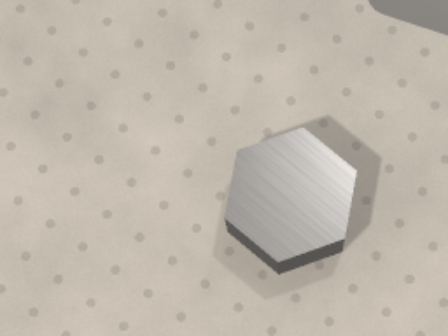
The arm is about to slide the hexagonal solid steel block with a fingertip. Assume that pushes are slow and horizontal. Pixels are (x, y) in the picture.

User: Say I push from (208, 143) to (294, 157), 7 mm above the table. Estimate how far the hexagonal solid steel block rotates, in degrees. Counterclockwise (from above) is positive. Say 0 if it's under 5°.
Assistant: -31

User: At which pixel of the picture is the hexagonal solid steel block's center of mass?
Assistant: (290, 202)

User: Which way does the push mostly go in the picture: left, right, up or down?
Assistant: right
